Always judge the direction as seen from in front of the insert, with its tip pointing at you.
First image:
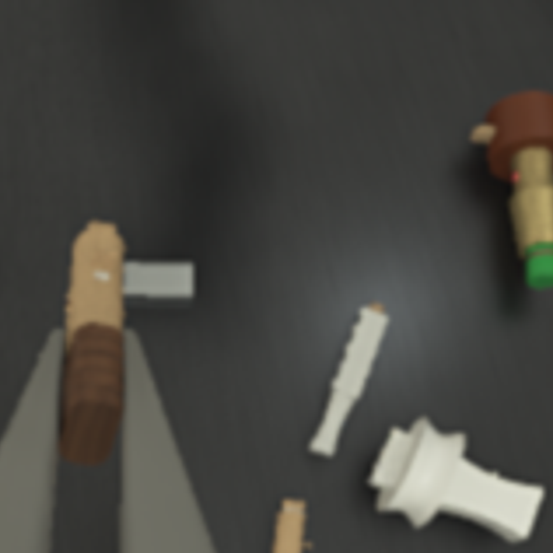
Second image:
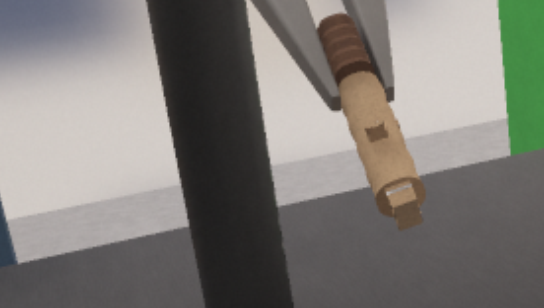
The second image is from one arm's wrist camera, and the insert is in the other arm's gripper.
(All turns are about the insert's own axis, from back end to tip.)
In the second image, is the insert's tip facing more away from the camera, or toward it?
toward
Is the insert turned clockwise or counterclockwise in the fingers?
counterclockwise
